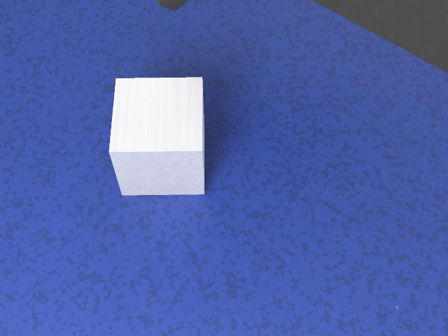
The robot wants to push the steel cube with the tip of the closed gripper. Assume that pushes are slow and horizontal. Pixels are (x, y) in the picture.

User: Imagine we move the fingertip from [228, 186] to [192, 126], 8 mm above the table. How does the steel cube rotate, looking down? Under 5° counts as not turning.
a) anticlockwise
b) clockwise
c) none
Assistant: a
